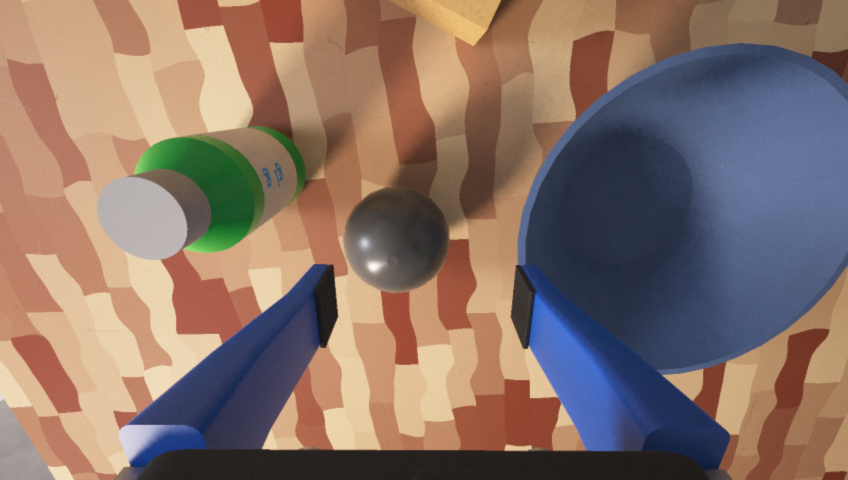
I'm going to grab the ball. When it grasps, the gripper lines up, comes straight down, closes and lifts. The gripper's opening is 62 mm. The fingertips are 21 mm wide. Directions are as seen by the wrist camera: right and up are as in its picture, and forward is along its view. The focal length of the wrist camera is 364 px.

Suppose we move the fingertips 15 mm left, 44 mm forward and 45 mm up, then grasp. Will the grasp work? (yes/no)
no
